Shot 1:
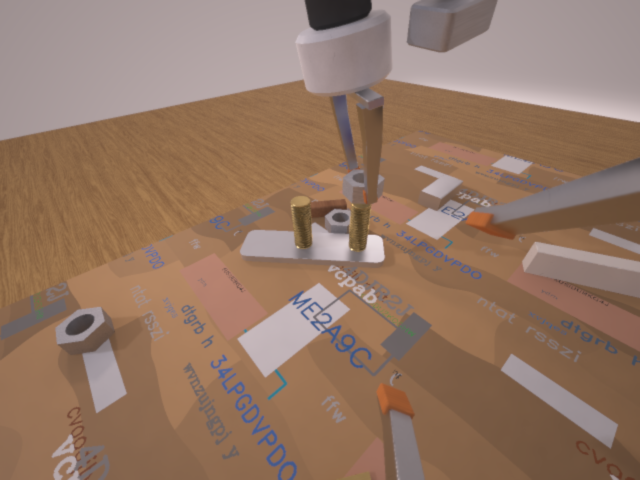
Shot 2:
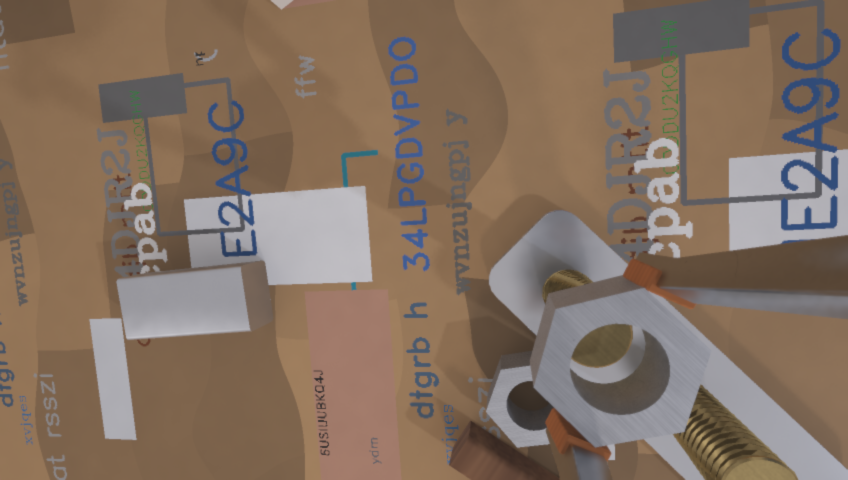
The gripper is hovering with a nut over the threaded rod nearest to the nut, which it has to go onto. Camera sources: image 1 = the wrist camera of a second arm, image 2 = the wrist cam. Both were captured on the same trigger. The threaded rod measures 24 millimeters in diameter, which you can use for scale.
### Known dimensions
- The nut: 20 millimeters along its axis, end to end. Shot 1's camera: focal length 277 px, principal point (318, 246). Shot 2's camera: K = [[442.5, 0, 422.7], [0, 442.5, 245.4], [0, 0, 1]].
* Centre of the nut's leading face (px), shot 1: (362, 194)
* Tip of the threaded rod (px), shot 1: (361, 202)
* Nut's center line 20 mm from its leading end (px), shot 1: (363, 178)
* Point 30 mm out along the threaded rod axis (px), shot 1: (363, 178)
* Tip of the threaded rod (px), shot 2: (595, 334)
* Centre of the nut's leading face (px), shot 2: (602, 344)
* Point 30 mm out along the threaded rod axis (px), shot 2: (618, 368)
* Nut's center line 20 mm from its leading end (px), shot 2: (618, 369)
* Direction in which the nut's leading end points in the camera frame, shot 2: [0.18, -0.10, 0.98]
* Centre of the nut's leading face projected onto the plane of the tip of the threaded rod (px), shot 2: (595, 334)
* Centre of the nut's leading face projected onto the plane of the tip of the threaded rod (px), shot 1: (361, 202)
